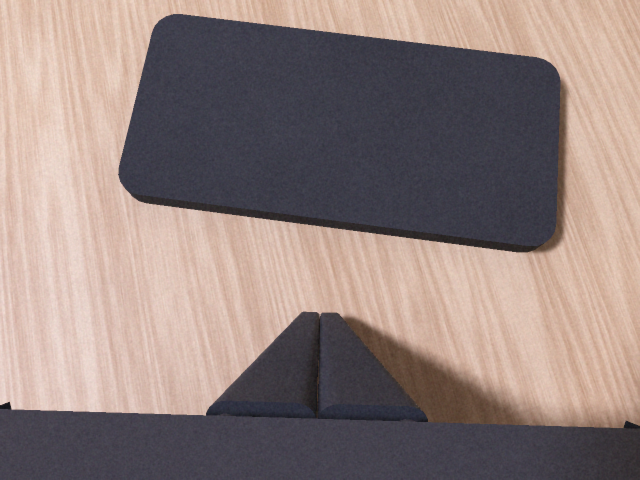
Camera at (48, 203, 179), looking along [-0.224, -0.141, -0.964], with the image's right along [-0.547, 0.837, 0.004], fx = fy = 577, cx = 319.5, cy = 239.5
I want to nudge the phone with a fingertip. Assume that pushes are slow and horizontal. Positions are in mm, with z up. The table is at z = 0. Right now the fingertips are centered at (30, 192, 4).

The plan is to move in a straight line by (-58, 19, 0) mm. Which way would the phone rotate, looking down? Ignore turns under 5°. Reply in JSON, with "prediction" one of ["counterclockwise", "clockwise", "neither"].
{"prediction": "counterclockwise"}

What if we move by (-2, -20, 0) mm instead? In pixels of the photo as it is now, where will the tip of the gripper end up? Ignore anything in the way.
(267, 286)

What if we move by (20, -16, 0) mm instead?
(237, 354)
